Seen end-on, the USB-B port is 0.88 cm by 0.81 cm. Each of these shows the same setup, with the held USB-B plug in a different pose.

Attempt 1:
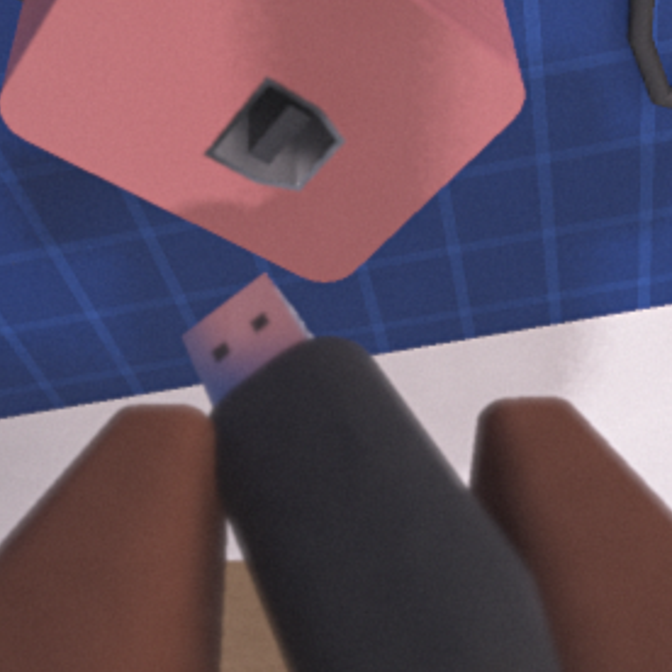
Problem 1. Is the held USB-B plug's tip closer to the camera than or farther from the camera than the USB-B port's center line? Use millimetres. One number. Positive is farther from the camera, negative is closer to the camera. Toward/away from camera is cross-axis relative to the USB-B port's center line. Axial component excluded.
+3.8
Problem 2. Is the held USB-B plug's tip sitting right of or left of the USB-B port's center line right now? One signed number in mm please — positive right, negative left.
-2.4
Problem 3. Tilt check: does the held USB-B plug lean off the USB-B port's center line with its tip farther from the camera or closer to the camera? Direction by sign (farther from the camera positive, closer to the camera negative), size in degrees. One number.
+21
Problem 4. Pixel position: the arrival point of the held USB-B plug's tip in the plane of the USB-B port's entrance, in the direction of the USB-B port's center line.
(251,175)
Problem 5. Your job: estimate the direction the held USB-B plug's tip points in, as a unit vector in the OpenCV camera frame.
[-0.34, -0.51, 0.79]

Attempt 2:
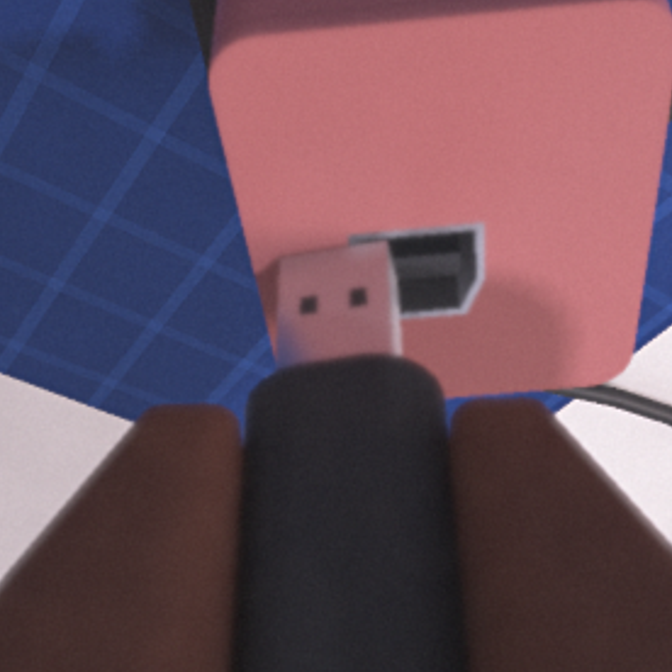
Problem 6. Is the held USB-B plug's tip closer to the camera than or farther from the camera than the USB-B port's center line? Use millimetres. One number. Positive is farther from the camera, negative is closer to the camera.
+0.2
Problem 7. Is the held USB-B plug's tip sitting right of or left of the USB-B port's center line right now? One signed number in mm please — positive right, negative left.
-5.8
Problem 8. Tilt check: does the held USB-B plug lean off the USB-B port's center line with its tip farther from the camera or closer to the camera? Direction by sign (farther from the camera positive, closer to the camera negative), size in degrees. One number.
+1
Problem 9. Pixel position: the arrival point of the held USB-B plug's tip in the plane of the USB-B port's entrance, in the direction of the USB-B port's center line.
(343,280)
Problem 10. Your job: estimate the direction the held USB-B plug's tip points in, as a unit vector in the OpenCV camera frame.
[-0.03, -0.77, 0.64]

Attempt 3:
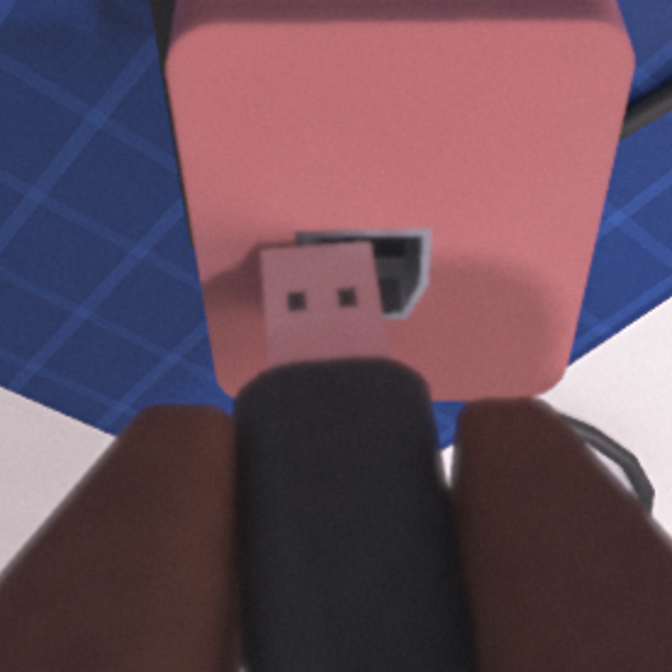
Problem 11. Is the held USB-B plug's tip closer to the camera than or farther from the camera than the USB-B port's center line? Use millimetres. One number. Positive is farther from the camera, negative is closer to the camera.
-0.2
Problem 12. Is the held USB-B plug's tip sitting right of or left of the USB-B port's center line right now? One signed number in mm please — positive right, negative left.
-3.5
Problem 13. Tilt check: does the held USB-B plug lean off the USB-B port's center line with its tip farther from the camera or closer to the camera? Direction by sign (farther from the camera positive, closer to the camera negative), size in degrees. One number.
-1
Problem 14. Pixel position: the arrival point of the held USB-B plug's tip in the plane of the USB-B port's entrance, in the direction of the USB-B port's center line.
(317,274)
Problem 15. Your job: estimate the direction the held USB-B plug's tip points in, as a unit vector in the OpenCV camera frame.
[-0.12, -0.78, 0.61]

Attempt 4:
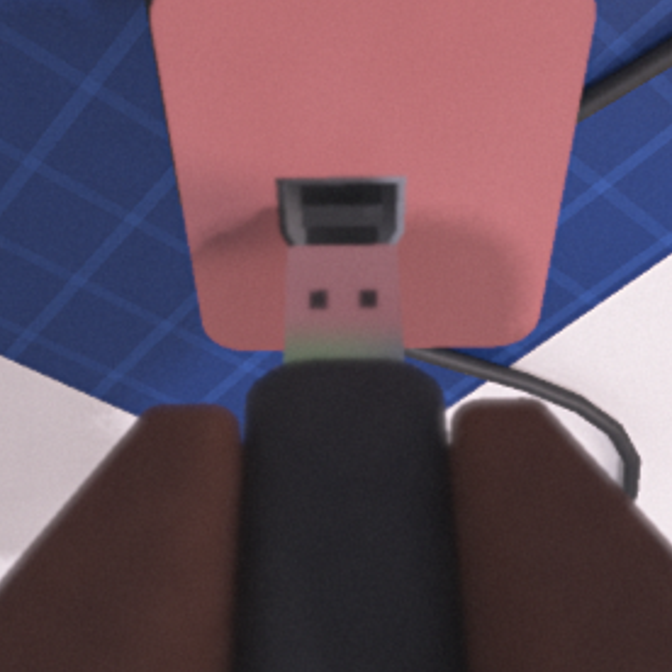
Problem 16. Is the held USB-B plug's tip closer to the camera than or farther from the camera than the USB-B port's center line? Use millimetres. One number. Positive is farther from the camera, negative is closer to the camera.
0.0
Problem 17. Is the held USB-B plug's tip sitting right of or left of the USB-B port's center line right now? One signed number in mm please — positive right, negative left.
0.0
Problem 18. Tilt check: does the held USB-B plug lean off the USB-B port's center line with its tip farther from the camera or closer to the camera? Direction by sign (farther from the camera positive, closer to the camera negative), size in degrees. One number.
0
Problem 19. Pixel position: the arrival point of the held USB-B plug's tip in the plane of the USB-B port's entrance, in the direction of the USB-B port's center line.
(341,222)
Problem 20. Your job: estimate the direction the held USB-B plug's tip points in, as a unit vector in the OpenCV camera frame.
[-0.03, -0.78, 0.62]

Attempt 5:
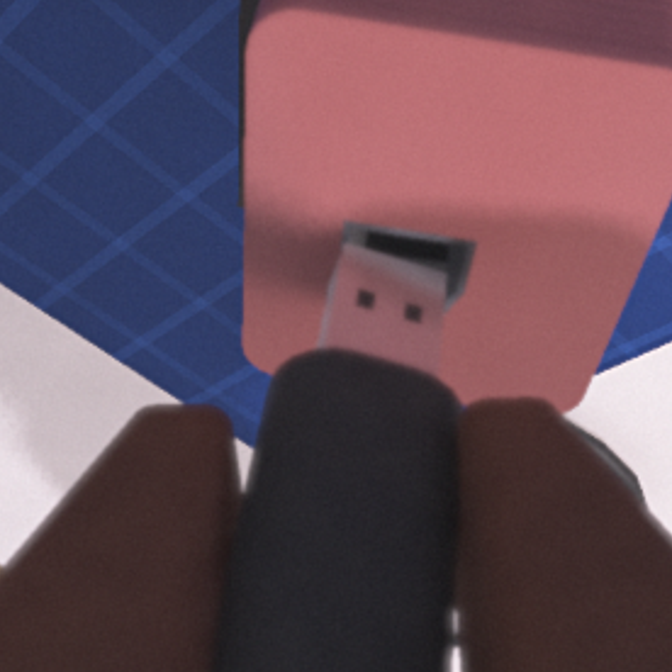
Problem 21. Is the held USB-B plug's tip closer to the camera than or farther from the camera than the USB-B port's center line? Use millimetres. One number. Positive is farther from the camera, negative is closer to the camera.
+0.7
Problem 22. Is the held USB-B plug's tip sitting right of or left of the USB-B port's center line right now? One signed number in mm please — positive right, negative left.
-1.4
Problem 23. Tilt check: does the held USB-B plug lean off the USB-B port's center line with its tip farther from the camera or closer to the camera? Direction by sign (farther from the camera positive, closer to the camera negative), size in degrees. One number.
+6
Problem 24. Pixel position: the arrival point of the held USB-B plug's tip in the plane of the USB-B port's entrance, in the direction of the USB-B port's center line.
(383,278)
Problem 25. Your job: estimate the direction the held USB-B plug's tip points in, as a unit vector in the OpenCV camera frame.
[0.10, -0.72, 0.68]

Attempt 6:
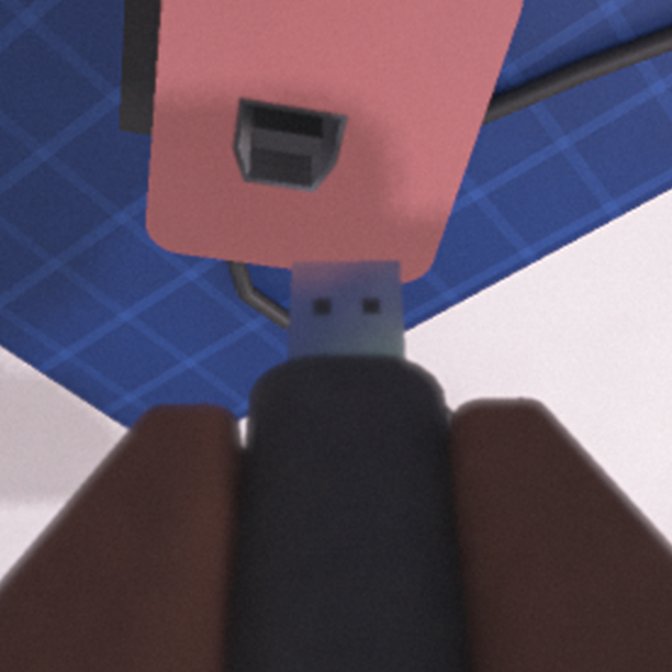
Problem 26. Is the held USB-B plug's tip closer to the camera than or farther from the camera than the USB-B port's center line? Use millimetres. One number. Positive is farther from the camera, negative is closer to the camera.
-3.4
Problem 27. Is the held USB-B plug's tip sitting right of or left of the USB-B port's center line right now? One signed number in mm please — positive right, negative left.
+5.1
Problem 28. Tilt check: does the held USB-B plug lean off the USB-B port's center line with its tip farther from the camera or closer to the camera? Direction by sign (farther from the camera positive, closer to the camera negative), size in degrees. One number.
+6
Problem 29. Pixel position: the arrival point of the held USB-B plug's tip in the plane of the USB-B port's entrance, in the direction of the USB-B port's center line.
(341,118)
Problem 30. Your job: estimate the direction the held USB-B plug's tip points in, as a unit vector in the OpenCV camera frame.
[-0.02, -0.69, 0.72]
